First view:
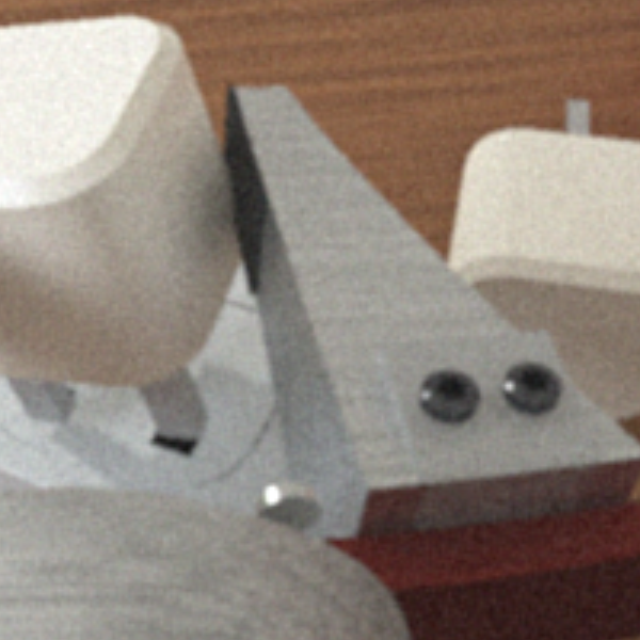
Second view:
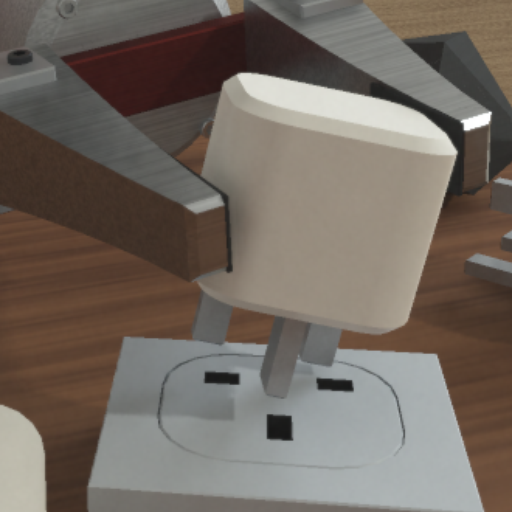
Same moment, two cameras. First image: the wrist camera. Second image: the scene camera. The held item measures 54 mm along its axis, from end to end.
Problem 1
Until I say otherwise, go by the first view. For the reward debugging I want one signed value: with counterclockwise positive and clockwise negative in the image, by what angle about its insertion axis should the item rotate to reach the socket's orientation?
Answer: -7°
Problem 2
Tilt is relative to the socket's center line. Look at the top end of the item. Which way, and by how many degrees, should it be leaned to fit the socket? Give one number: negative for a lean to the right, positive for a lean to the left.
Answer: -13°
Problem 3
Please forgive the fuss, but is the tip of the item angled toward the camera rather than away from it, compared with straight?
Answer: Yes
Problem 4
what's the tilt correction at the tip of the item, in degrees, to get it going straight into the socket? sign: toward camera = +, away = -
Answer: -2°
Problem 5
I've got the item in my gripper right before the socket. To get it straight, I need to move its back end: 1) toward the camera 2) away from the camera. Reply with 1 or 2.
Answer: 1
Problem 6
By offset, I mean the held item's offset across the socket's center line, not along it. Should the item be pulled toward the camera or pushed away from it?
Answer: pushed
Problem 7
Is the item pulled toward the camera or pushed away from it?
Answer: pulled
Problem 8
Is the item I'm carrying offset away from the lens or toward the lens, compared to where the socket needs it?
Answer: It's offset toward the lens.
